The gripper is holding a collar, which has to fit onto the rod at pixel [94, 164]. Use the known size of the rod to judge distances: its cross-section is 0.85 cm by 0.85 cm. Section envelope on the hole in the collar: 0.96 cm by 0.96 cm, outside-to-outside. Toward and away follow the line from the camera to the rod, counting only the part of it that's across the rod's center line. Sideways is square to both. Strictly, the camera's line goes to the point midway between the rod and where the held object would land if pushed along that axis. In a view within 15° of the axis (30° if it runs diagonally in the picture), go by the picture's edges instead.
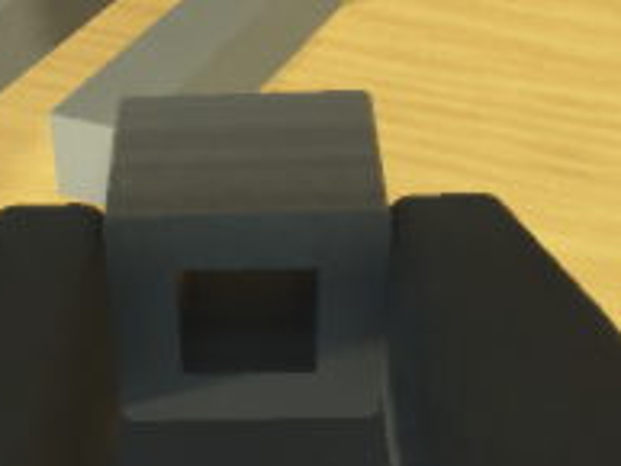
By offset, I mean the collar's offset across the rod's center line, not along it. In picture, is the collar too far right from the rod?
Yes

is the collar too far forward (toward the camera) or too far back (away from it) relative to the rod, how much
too far forward, 15 mm

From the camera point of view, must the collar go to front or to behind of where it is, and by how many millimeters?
To behind, 15 mm

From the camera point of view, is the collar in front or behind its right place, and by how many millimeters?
In front, 15 mm

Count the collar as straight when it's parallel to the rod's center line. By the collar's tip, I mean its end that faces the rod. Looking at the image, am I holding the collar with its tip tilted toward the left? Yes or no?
Yes
